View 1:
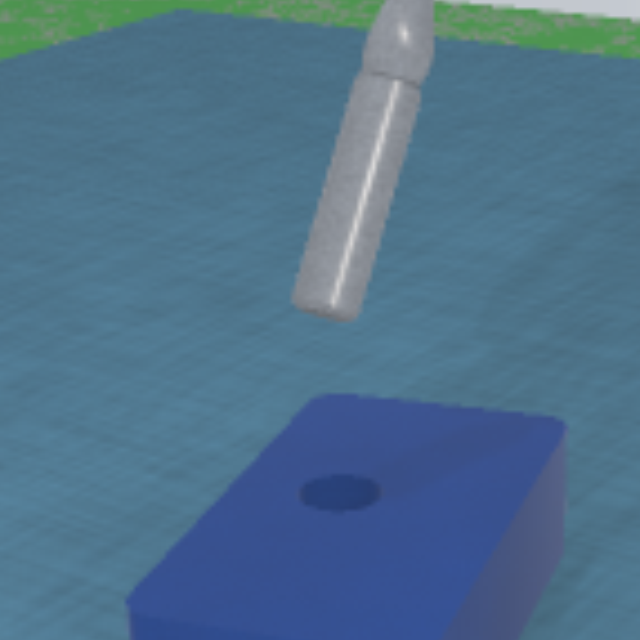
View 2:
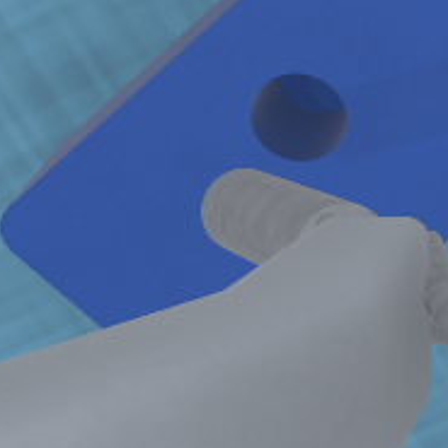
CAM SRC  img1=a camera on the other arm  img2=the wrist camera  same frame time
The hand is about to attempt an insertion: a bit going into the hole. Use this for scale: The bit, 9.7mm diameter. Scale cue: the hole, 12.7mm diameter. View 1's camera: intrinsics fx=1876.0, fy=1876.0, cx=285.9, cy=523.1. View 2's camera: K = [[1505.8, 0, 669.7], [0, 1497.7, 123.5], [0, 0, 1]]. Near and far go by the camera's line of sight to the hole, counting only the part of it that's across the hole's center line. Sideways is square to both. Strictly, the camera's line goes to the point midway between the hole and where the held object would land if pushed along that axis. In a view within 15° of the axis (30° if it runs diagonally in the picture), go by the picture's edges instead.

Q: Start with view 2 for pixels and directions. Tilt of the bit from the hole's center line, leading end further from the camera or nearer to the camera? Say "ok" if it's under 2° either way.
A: further
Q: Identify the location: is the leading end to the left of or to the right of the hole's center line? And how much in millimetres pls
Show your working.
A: Leading end at [240, 208], hole at [298, 117]
Gap along the axis ≈ 28.5 mm
Pushed straight in, it lands at [282, 121]
Its miss has a component of 13.7 px to the left
Scale that way ≈ 7.67 px/mm
Offset = 13.7 / 7.67 = 1.8 mm
So: 1.8 mm left
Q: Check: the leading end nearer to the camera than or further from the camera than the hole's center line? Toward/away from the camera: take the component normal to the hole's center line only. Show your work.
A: View 2: leading end at [240, 208], hole at [298, 117]
View 1: leading end at [322, 314], hole at [340, 492]
Let g be the gap along the axis, d the offset away from view 2's camera, and s the offset to the right in view 2
s ≈ -1.8 mm
In view 2 it looks 12.3 mm out along the axis: 0.39 g + 0.92 d + 0.01 s = 12.3
In view 1 it looks 25.1 mm out along the axis: 0.9 g - 0.43 d + 0.02 s = 25.1
Solving: g = 28.5 mm, d = 1.3 mm
So: further
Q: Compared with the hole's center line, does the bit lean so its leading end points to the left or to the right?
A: left
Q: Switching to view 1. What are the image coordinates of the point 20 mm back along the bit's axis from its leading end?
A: [362, 178]
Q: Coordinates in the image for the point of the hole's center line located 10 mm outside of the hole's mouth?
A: [338, 430]
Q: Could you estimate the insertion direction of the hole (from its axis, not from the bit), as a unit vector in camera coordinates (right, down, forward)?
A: [0.04, 0.90, 0.44]
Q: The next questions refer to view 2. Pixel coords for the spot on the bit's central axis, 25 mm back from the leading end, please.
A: [314, 239]
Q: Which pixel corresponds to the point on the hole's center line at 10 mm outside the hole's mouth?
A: [286, 145]
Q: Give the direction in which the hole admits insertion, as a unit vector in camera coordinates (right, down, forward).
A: [-0.07, -0.36, 0.93]
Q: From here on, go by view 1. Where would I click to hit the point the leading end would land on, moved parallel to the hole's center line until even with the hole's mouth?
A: [328, 497]
